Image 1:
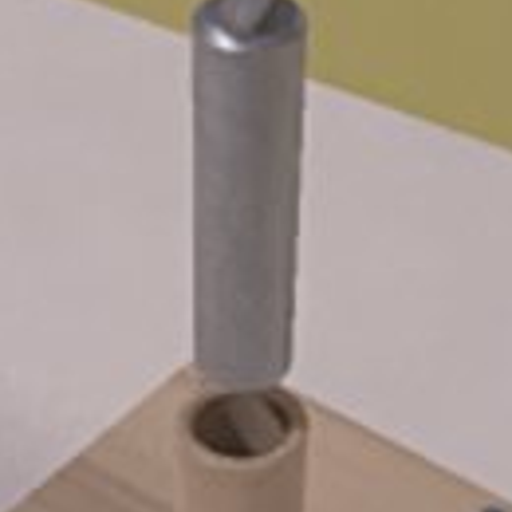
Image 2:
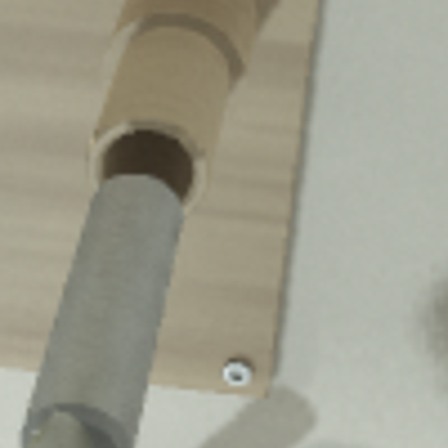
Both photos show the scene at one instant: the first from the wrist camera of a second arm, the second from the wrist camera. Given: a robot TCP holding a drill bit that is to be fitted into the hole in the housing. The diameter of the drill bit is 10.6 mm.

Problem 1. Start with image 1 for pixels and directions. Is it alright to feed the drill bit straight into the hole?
Yes. It's lined up and straight, so guide it straight in.
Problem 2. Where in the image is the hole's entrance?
(242, 419)
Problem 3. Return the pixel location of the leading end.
(242, 365)
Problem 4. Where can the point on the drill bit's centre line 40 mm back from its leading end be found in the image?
(249, 33)
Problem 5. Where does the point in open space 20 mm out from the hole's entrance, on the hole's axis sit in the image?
(245, 276)
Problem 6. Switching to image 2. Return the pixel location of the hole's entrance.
(147, 173)
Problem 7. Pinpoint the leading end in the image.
(137, 209)
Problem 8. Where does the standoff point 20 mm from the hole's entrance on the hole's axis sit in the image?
(121, 268)
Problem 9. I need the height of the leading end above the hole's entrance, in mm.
7.9 mm
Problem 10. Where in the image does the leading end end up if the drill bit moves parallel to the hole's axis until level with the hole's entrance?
(147, 174)
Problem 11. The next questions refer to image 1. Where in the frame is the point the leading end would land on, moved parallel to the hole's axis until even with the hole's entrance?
(241, 420)
